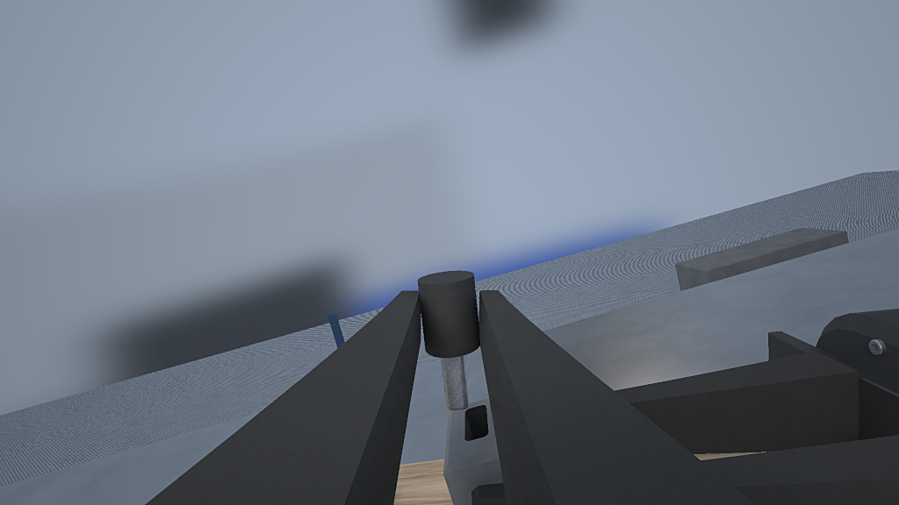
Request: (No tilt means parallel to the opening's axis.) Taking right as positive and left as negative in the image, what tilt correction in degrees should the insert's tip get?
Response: 11°

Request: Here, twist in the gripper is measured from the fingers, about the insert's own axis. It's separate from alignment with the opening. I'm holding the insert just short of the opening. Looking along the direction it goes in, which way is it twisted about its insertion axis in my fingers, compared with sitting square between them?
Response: Clockwise

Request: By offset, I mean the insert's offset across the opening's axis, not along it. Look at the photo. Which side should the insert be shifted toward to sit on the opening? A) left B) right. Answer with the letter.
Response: B

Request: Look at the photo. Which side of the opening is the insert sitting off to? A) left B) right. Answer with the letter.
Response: A
